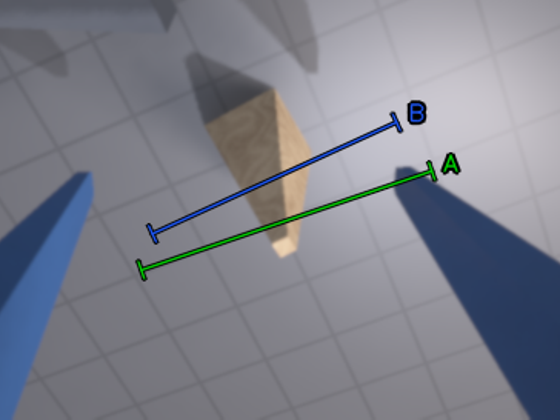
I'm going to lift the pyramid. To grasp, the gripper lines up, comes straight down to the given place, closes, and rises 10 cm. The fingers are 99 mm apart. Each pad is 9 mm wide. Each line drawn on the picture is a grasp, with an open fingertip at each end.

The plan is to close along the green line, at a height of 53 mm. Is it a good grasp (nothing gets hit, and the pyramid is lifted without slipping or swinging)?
Yes
